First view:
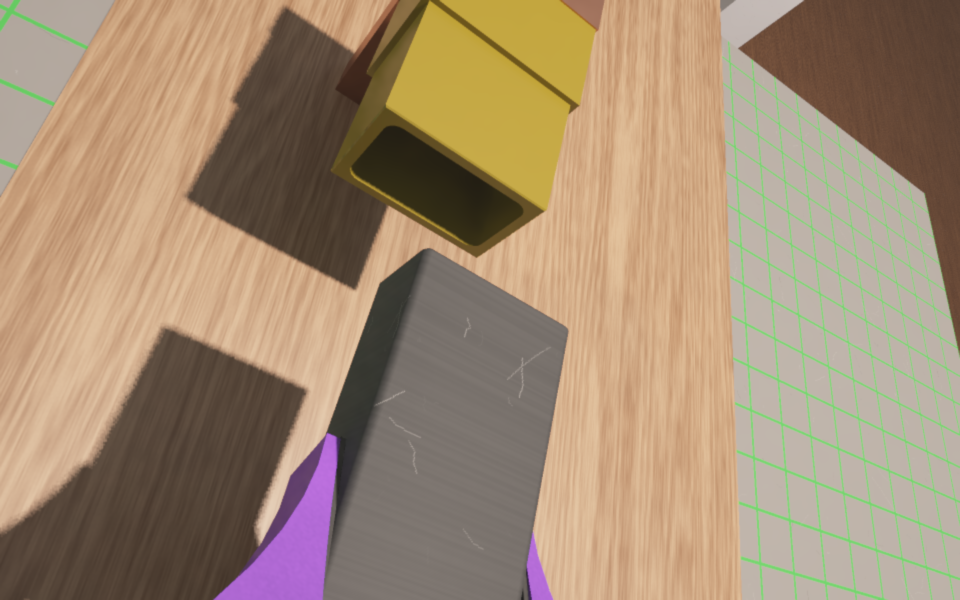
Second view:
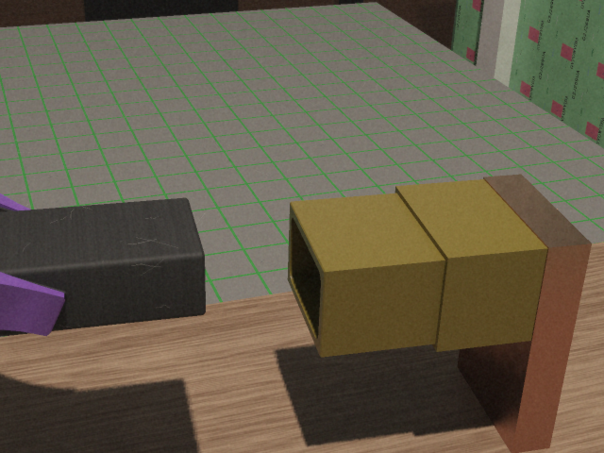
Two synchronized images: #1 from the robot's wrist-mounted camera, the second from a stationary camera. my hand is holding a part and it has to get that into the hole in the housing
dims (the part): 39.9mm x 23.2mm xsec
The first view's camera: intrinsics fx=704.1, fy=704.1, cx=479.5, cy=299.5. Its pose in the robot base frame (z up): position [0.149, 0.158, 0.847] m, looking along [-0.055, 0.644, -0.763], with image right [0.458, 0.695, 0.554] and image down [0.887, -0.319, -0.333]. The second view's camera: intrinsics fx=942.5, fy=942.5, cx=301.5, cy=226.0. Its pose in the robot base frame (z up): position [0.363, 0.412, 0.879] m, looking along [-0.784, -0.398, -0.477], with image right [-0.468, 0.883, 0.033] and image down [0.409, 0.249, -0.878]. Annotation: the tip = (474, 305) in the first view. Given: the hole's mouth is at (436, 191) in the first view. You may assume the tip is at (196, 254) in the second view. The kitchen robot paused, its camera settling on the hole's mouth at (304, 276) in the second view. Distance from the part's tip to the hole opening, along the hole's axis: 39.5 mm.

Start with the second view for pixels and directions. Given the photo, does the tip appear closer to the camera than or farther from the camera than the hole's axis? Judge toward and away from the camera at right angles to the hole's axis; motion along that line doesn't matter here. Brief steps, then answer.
The second view: tip at (196, 254), hole at (304, 276)
The first view: tip at (474, 305), hole at (436, 191)
Let g be the gap along the axis, d the offset away from the second view's camera, and s the offset downward in the second view
s ≈ -11.0 mm
In the second view it looks 34.3 mm out along the axis: 0.98 g + 0.22 d = 34.3
In the first view it looks 16.5 mm across the axis (right is positive): -0.98 d + 0.21 s = 16.5
Solving: g = 39.3 mm, d = -19.2 mm
Answer: closer

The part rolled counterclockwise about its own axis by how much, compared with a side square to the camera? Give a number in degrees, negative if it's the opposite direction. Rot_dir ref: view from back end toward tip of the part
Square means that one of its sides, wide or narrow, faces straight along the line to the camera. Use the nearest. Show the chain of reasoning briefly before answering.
Across its tip, its midline runs from (196, 225) to (197, 282)
Square to the camera, that would run from (193, 221) to (199, 286)
So it's rolled about 30° clockwise
Answer: -30
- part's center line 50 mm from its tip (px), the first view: (417, 519)
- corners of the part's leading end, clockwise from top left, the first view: (382, 283), (428, 246), (567, 327), (512, 353)
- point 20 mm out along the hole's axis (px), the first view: (417, 248)
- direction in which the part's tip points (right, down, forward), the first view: [0.22, -0.83, 0.52]
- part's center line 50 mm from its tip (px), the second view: (39, 268)
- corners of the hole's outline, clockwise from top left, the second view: (291, 213), (321, 275), (317, 343), (289, 277)
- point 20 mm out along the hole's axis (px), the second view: (248, 281)
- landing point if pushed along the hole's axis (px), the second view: (313, 243)
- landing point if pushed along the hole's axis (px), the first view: (508, 178)
